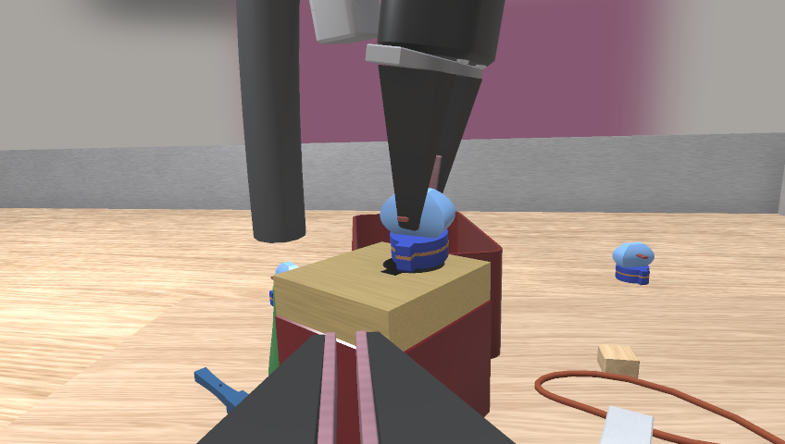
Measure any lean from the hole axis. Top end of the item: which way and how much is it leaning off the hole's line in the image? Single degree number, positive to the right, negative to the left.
-2°

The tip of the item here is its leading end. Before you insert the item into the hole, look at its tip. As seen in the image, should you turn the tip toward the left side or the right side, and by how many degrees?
The left side, 2 degrees

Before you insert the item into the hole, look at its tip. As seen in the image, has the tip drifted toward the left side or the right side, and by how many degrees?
The right side, 2 degrees

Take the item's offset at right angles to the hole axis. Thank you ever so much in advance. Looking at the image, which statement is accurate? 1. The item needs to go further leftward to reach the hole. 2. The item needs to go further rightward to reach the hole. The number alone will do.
1

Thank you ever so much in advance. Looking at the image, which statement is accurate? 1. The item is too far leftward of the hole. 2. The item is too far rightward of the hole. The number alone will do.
2

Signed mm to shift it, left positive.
3.5 mm

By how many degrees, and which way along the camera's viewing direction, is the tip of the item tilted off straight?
8° away from the camera

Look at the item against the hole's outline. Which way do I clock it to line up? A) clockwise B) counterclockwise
A

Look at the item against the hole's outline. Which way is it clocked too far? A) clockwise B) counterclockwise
B
